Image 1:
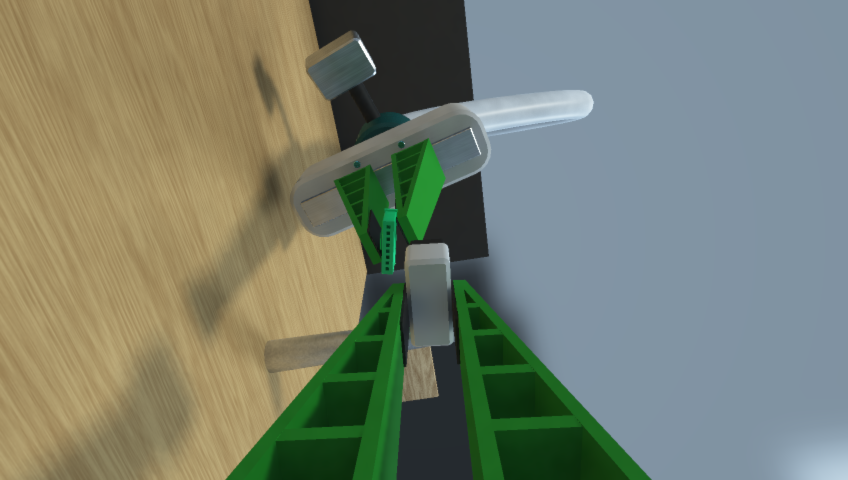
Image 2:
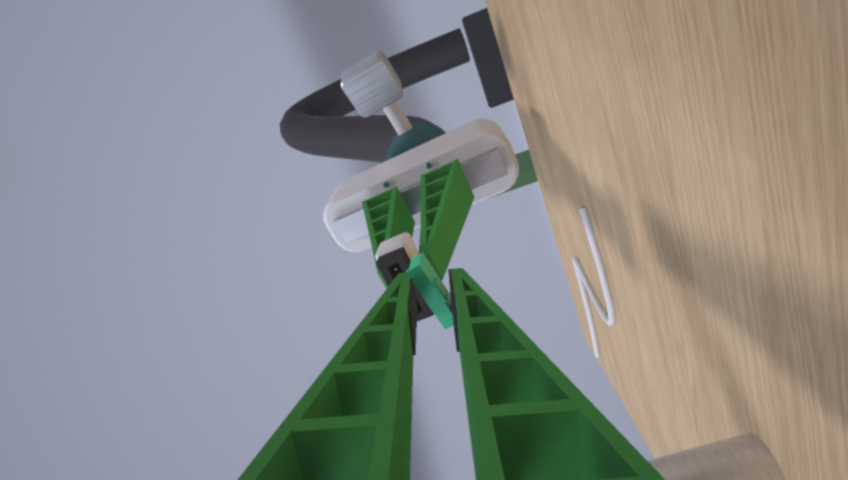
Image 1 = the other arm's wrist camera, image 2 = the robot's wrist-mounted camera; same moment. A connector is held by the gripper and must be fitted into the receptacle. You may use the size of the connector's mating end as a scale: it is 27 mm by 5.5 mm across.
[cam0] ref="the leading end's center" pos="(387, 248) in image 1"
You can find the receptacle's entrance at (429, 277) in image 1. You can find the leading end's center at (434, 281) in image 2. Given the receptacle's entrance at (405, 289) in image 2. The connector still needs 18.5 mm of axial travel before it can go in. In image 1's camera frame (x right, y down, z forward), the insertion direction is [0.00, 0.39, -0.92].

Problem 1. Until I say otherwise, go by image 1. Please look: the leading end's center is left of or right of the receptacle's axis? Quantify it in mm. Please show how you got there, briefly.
Leading end at (387, 248), receptacle at (429, 277)
Gap along the axis ≈ 18.5 mm
Pushed straight in, it lands at (384, 265)
Its miss has a component of 45.6 px left
Scale that way ≈ 2.36 px/mm
Offset = 45.6 / 2.36 = 19.3 mm
Answer: left, 19.3 mm
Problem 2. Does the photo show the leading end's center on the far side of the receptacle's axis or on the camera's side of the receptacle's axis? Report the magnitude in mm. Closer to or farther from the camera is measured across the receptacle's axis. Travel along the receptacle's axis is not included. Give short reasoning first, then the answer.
Image 1: leading end at (387, 248), receptacle at (429, 277)
Image 2: leading end at (434, 281), receptacle at (405, 289)
Let g be the gap along the axis, d the offset away from image 1's camera, and s the offset to the right in image 1
s ≈ -19.3 mm
In image 1 it looks 13.6 mm out along the axis: 0.46 g - 0.88 d - 0.1 s = 13.6
In image 2 it looks -6.0 mm out along the axis: 0.46 g + 0.62 d + 0.63 s = -6.0
Solving: g = 18.3 mm, d = -3.7 mm
Answer: camera's side, 3.7 mm
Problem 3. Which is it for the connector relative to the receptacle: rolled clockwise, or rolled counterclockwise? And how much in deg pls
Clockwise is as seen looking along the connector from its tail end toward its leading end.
counterclockwise, 7°
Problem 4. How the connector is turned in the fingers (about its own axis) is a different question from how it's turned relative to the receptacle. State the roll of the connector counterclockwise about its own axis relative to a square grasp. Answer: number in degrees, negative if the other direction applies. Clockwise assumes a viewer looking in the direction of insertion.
27
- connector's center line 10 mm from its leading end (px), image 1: (389, 239)
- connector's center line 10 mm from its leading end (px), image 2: (433, 292)
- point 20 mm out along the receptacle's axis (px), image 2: (400, 311)
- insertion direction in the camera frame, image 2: [0.06, -0.35, 0.93]
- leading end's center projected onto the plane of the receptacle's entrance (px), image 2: (435, 263)
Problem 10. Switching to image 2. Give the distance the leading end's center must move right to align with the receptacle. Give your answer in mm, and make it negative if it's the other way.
-11.9
